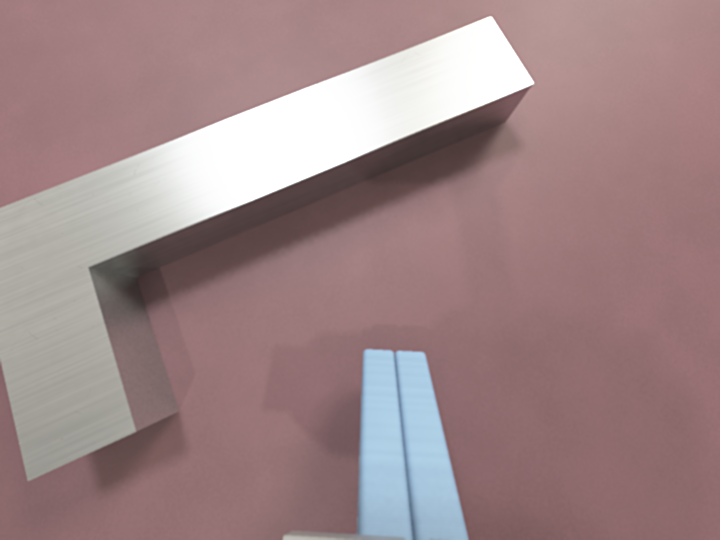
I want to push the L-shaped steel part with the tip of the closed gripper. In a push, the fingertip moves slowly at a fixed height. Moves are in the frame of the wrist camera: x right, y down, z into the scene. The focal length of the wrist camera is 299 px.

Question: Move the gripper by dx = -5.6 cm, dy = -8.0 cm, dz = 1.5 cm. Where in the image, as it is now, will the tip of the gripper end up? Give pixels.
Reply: (224, 121)

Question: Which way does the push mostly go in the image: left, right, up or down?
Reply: up

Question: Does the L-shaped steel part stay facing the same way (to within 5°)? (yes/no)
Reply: no
